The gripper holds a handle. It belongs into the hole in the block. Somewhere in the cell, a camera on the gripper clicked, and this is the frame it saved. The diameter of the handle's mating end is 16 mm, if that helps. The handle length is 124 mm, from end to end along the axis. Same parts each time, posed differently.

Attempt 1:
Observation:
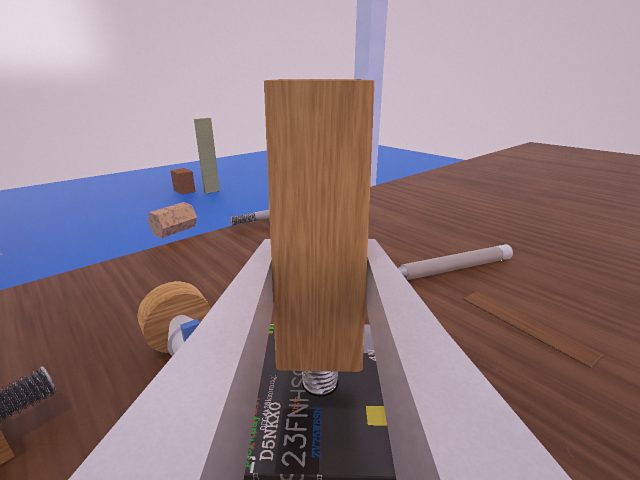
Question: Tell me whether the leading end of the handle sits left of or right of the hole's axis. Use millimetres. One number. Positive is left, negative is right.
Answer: 0
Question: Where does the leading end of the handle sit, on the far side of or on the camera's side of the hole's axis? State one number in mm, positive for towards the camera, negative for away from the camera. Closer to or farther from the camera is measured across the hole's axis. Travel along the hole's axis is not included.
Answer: 0
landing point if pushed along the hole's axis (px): [320, 381]

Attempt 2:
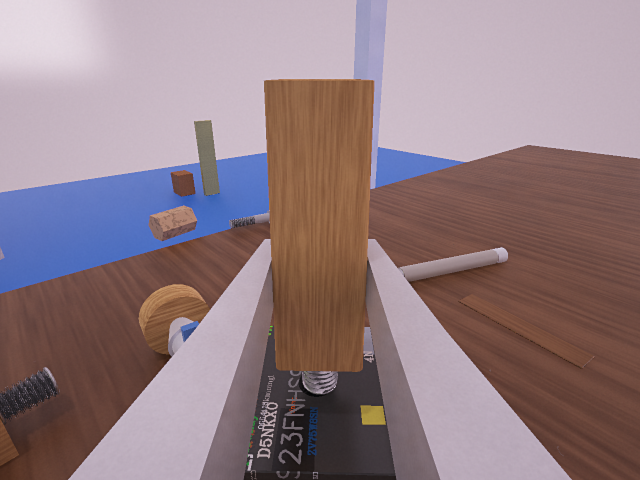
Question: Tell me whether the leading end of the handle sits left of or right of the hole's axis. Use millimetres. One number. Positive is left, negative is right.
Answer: -2
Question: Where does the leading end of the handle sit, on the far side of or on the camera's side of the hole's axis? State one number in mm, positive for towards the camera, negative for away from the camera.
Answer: 3
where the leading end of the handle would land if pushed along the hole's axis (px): [320, 387]

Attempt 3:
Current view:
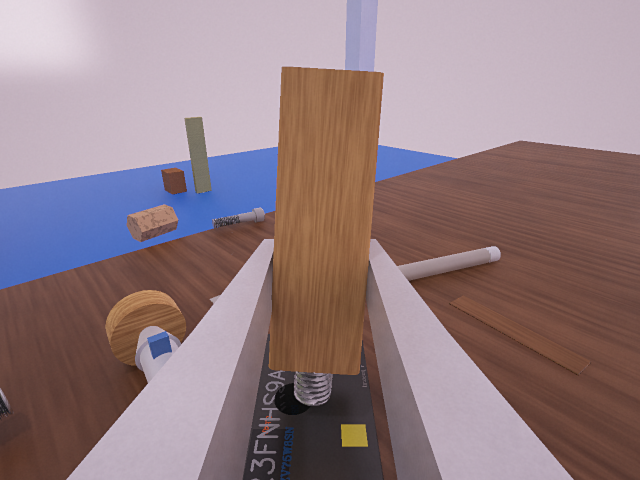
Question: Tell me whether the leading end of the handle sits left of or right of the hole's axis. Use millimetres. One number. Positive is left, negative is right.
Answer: -8
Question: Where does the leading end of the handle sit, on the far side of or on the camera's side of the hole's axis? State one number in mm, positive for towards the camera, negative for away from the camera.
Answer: -1
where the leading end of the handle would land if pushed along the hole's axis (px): [312, 396]

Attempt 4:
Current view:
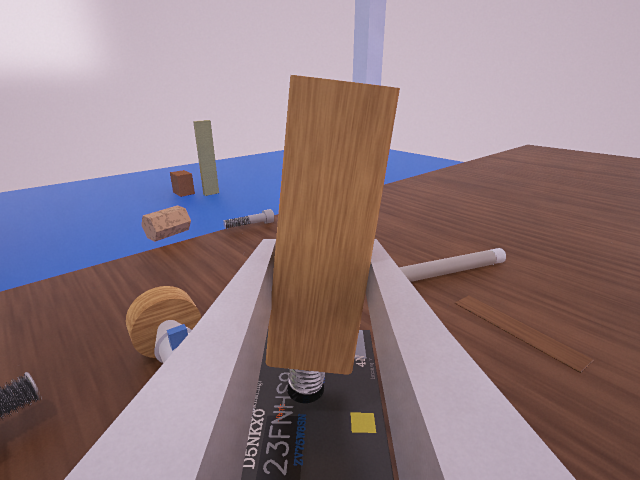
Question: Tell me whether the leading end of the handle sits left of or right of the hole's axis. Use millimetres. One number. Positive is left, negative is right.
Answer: 0
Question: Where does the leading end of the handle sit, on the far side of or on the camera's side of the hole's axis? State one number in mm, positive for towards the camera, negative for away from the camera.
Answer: -2
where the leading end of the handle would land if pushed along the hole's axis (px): [305, 385]

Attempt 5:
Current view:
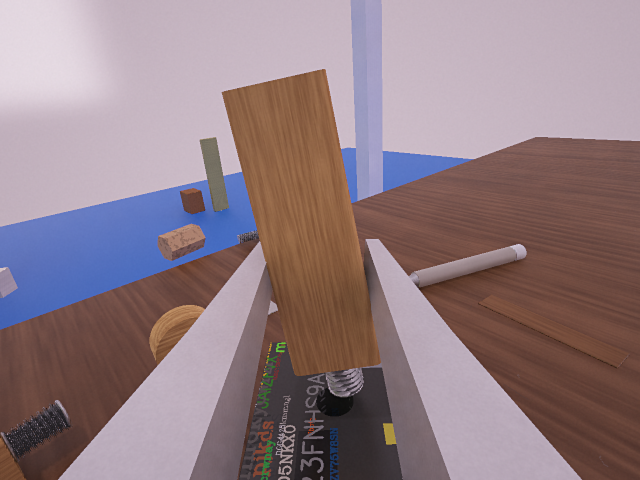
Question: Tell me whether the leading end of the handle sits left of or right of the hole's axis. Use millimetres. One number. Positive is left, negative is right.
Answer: -5
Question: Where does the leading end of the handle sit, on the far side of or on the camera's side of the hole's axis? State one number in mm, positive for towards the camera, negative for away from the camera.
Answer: -3
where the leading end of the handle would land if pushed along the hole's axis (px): [346, 394]

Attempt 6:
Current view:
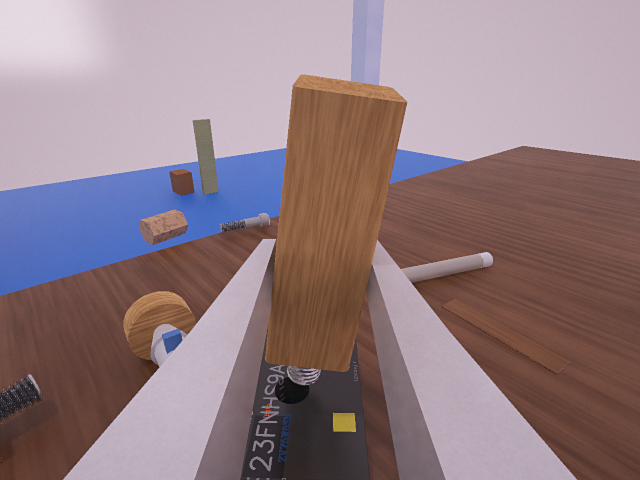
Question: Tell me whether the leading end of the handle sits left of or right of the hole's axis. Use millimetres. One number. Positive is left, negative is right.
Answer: -6
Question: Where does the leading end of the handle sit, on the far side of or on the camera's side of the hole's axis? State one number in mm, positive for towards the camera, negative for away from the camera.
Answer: 0
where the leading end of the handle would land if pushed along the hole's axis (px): [304, 388]

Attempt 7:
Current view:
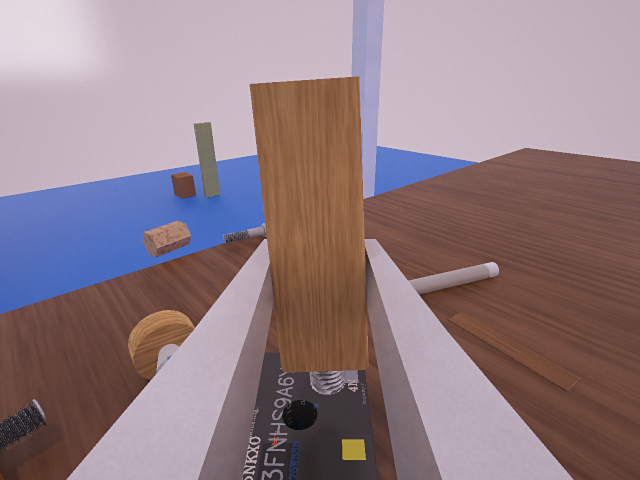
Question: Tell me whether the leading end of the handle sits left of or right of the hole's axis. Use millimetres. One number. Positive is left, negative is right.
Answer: -13
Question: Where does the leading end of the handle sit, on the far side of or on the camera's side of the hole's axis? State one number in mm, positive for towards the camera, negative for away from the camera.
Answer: 0
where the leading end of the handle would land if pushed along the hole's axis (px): [328, 412]

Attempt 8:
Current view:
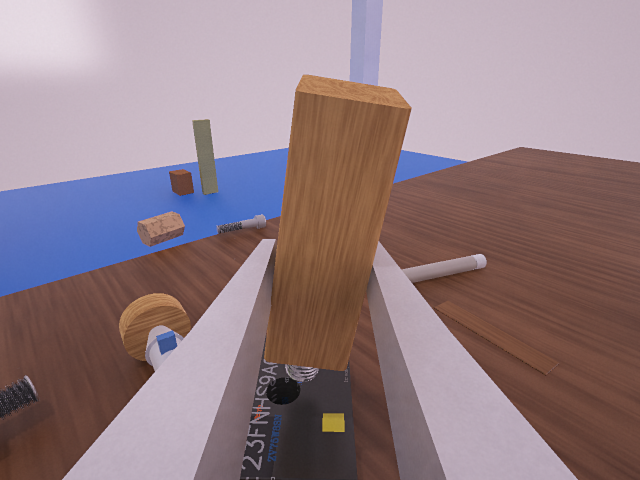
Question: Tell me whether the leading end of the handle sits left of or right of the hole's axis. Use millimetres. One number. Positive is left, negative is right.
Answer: -9
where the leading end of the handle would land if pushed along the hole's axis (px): [302, 389]
